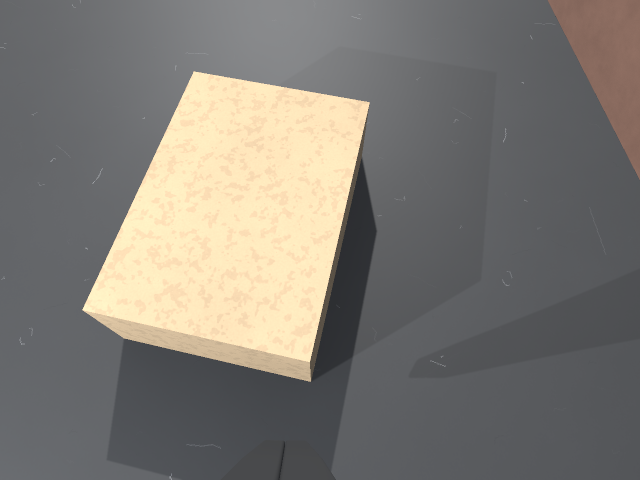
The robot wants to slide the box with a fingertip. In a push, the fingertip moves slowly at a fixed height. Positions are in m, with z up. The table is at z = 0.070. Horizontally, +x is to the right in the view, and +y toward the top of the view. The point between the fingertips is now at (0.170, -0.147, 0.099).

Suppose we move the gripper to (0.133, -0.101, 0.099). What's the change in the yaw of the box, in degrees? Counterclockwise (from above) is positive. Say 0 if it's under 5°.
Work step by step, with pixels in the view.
The push goes from (285, 446) to (187, 310).
In the view, it goes mostly up.
The center of mass is at (249, 218). Projected to the push's height, it's at (245, 206).
The push's line passes left of the center of mass.
Pushing up, left of the center of mass, turns it clockwise.
Answer: -11

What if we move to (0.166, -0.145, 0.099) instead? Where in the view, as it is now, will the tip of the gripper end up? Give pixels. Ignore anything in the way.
(272, 439)

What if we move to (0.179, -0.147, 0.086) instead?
(311, 448)
